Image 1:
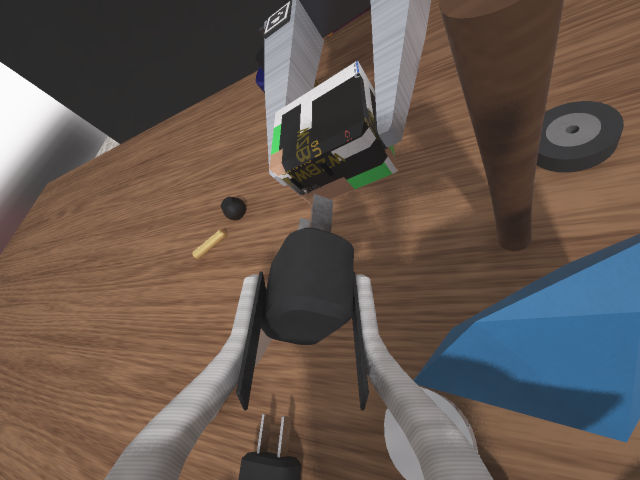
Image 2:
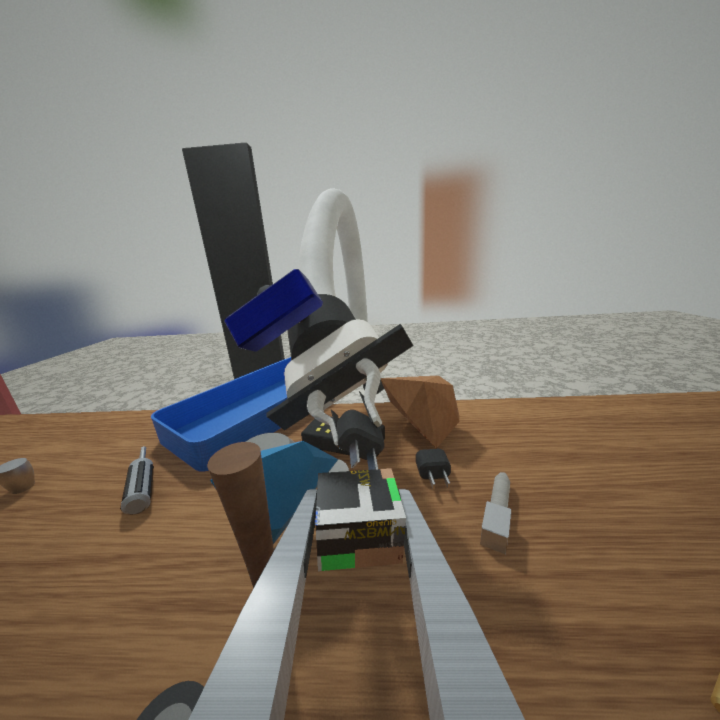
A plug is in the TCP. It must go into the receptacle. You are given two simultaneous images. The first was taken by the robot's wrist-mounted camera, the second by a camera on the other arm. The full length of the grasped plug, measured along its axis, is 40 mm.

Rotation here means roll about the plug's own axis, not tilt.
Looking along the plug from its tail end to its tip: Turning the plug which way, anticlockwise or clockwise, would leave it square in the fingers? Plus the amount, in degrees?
Anticlockwise, 23 deg
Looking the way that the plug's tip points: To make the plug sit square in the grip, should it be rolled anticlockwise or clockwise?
Anticlockwise
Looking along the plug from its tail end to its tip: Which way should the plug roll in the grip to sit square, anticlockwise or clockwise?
Anticlockwise
